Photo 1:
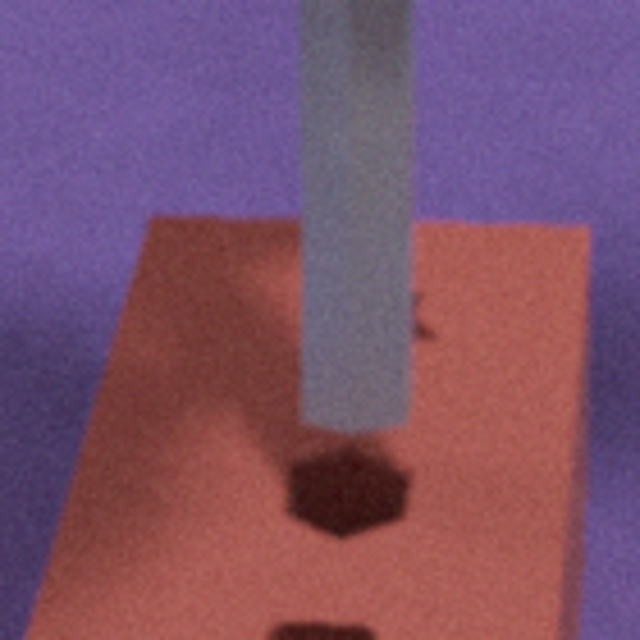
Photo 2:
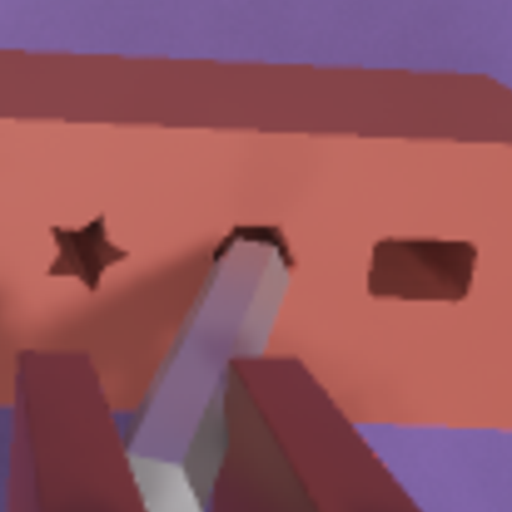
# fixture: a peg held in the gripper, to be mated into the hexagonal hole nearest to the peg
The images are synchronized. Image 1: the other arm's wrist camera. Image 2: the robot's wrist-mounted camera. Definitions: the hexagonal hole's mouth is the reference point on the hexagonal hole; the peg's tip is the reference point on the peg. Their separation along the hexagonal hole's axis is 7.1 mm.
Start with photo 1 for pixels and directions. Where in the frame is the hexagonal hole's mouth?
(347, 491)

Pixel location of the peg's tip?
(357, 415)

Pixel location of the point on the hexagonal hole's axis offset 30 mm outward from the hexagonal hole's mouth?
(330, 222)

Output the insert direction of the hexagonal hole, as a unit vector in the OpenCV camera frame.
[0.04, 0.73, 0.68]

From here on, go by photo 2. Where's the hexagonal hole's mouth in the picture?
(253, 261)

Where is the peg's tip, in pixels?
(251, 272)

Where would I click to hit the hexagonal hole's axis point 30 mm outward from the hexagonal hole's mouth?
(314, 346)

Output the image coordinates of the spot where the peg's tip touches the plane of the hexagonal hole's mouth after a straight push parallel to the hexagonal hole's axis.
(238, 254)

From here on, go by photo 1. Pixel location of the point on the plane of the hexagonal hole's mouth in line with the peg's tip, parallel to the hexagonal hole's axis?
(361, 475)

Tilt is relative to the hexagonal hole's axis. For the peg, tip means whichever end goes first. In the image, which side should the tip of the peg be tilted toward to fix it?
Right

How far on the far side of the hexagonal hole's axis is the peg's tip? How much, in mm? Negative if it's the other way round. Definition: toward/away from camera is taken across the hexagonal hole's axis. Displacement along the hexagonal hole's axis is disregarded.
+2

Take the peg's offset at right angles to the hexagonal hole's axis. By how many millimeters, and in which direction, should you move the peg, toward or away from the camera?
2 mm toward the camera

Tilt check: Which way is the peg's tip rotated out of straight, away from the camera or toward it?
The tip is rotated 23° toward the camera.

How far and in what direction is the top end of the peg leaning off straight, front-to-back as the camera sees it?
23° away from the camera
